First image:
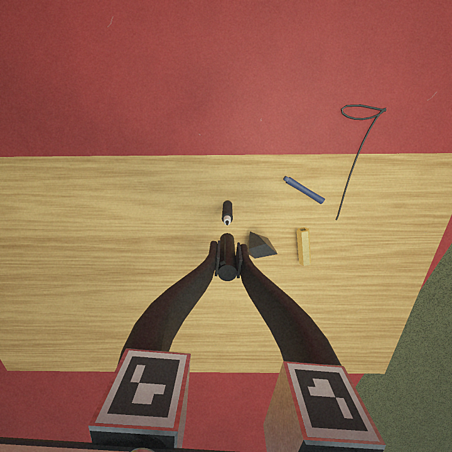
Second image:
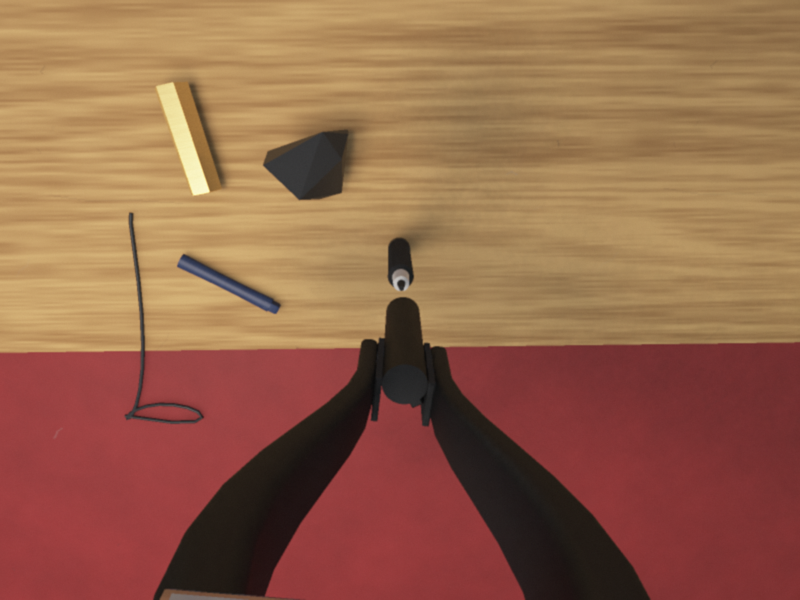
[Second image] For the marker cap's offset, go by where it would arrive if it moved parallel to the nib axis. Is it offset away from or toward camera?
Toward
